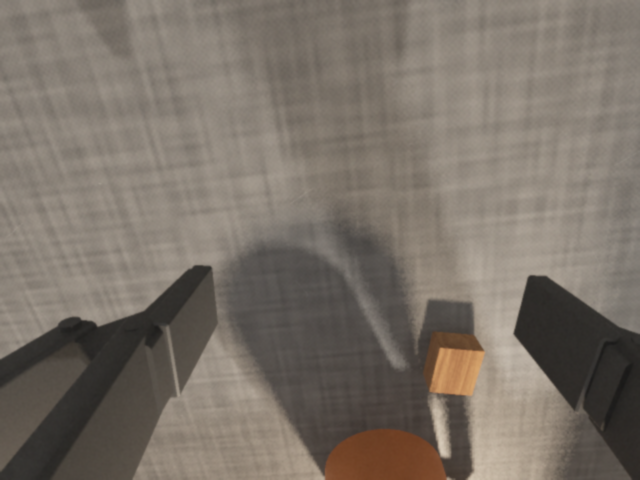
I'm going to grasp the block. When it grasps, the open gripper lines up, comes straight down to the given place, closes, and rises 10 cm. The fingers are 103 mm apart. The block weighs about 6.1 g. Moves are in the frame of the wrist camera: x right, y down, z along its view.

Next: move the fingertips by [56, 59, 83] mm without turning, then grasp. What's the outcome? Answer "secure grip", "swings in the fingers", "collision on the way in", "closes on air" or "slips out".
secure grip

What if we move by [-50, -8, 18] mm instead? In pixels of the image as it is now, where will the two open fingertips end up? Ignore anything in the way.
[103, 267] and [363, 275]

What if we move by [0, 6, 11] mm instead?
[224, 306] and [502, 315]

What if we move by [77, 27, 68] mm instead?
[395, 325] and [590, 332]

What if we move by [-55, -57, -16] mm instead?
[14, 112] and [360, 119]

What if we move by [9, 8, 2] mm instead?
[244, 317] and [543, 327]
